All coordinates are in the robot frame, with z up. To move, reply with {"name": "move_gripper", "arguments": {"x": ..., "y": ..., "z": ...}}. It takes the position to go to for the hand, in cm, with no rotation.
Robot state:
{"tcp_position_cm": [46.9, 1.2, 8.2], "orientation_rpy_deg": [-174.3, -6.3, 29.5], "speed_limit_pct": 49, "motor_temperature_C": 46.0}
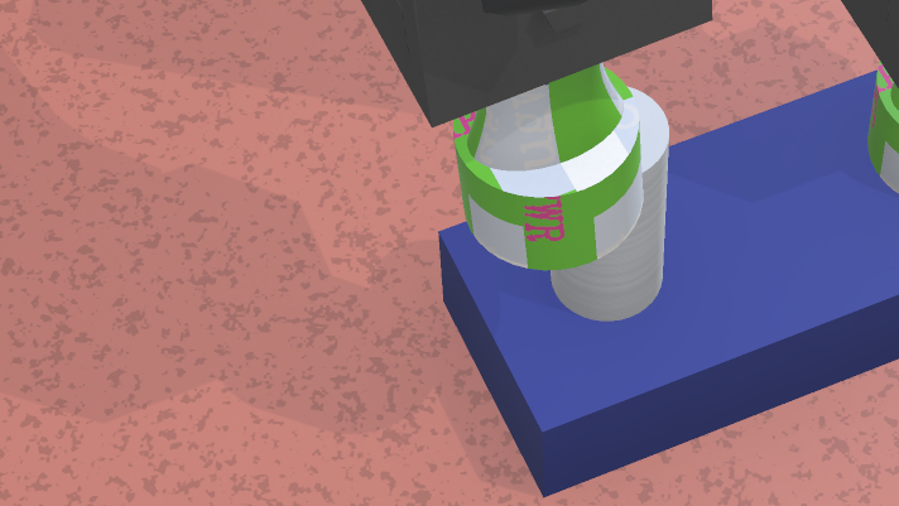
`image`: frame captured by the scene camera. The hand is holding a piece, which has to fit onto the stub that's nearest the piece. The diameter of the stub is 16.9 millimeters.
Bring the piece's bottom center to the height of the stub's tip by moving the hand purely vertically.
{"name": "move_gripper", "arguments": {"x": 46.9, "y": 1.2, "z": 7.9}}
